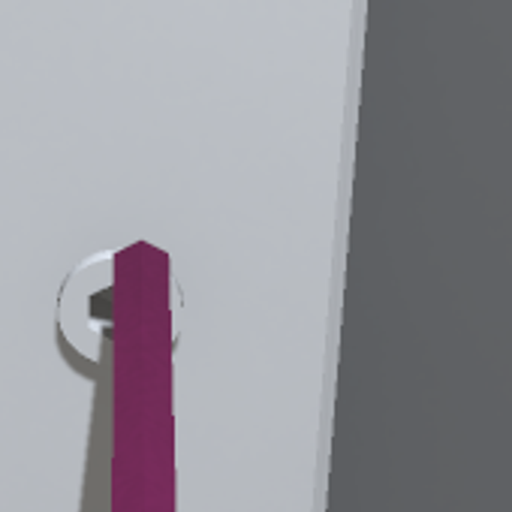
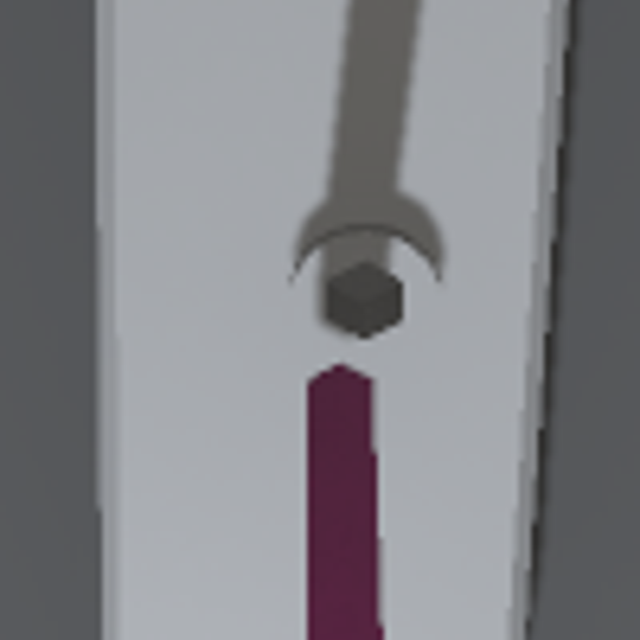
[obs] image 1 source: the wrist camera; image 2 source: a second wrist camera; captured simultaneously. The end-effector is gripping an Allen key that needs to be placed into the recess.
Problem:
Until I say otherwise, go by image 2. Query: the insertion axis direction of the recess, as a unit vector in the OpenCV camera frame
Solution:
[0.00, -0.54, 0.84]
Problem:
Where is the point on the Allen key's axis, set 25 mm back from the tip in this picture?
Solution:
(344, 623)
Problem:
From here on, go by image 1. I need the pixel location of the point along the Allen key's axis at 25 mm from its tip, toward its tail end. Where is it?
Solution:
(143, 483)
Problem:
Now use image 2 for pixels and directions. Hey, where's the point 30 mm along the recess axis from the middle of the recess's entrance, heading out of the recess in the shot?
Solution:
(374, 569)
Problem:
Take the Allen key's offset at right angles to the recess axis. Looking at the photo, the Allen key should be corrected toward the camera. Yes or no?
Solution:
Yes
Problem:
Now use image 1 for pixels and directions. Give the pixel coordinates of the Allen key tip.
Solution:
(141, 266)
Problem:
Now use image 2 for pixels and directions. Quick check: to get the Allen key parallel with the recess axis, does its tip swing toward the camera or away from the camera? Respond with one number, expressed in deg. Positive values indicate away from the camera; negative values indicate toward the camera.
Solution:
0.1
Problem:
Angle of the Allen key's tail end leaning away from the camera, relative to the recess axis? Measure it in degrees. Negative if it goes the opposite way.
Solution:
0.1
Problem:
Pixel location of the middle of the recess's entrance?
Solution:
(365, 301)
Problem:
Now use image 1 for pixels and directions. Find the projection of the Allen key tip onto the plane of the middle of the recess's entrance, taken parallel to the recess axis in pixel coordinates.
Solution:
(141, 250)
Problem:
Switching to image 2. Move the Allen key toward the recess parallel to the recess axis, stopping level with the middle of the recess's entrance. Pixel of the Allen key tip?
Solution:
(340, 377)
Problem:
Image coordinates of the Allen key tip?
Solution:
(340, 394)
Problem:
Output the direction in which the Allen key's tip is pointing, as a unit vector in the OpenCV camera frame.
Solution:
[0.00, -0.54, 0.84]
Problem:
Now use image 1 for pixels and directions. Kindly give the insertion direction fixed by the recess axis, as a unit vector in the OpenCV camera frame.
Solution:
[0.00, -0.59, 0.81]
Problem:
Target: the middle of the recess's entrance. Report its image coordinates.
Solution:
(120, 312)
